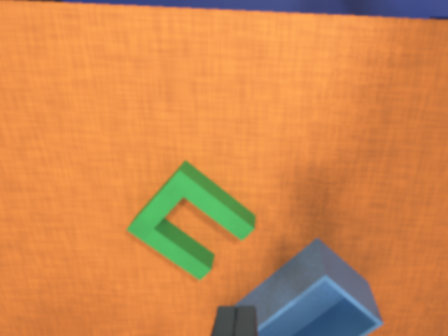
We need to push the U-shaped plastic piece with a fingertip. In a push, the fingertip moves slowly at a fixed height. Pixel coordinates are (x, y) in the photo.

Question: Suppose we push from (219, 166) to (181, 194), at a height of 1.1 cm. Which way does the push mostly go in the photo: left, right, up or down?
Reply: left

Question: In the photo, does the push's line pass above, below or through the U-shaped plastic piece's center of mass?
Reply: Above it

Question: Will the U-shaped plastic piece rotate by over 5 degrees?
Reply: Yes
